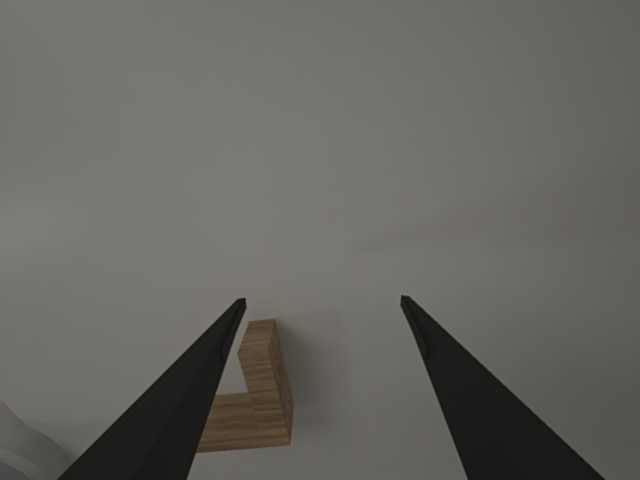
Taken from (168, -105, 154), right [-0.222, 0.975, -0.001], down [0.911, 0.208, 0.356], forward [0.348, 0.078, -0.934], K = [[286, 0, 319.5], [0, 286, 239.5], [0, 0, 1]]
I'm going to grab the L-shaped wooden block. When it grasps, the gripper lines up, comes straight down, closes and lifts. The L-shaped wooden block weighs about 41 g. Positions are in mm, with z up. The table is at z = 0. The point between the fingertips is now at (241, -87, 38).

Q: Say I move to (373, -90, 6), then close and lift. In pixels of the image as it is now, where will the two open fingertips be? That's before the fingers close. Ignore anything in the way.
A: (229, 427) and (328, 425)

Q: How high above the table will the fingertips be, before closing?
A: 6 mm

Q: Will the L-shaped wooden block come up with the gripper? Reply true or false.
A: false
